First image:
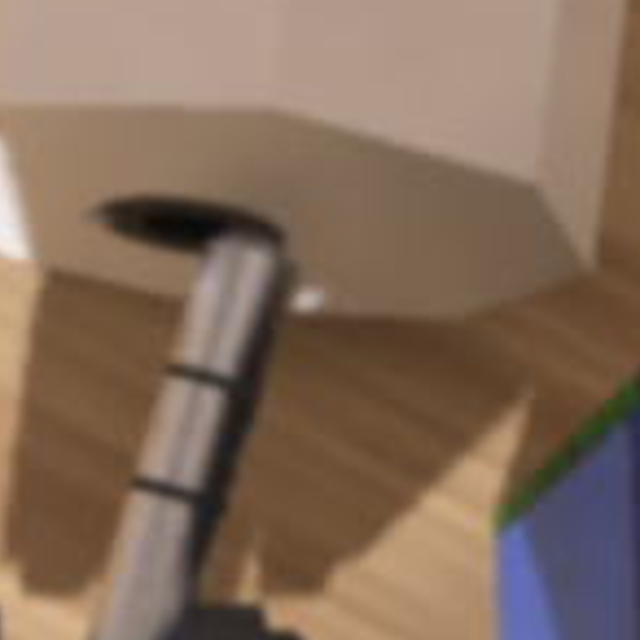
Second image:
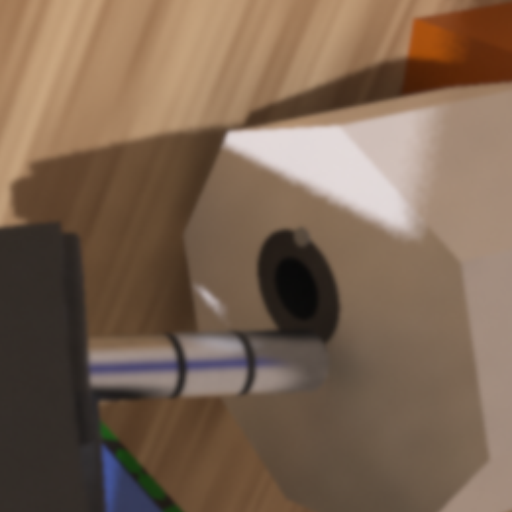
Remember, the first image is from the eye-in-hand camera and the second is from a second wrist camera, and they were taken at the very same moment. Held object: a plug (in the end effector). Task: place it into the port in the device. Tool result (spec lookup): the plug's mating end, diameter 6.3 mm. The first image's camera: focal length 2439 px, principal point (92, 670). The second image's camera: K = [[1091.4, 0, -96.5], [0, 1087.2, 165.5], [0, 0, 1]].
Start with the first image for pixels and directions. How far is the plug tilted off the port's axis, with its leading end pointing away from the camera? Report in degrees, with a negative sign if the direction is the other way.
-7
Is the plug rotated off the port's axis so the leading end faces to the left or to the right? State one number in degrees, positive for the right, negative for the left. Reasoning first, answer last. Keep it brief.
Leading end at (258, 242)
20 mm back along its center line: (166, 541)
If it were straight, that would be at (214, 548)
The difference has a component of 49.2 px to the left
At about 15.71 px/mm, that's 49.2 / 15.71 = 3.1 mm
Its back end leans asin(3.1 / 20) = 9° that way, so its leading end points to the right
=> +9
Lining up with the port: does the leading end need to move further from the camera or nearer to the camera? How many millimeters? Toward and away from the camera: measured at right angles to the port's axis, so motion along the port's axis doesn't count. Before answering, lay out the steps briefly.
The first image: leading end at (258, 242), port at (190, 227)
The second image: leading end at (315, 359), port at (296, 288)
Let g be the gap along the axis, d the offset away from the first image's camera, and s the offset to the right in the first image
s ≈ 4.5 mm
In the first image it looks 0.4 mm out along the axis: 0.96 g + 0.28 d = 0.4
In the second image it looks 7.4 mm across the axis (down is positive): -0.6 d + 0.8 s = 7.4
Solving: g = 2.3 mm, d = -6.3 mm
=> further, 6.3 mm
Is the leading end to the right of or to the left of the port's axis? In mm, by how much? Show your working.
Leading end at (258, 242), port at (190, 227)
Gap along the axis ≈ 2.2 mm
Pushed straight in, it lands at (262, 208)
Its miss has a component of 68.9 px to the right
Scale that way ≈ 15.3 px/mm
Offset = 68.9 / 15.3 = 4.5 mm
=> right, 4.5 mm
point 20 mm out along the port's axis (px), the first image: (148, 520)
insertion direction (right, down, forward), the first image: [0.14, -0.98, 0.10]
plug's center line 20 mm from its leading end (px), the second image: (137, 366)
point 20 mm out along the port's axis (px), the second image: (133, 330)
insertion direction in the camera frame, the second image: [0.93, -0.18, 0.32]
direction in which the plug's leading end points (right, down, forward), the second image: [0.96, 0.01, 0.27]
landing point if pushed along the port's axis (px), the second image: (333, 354)
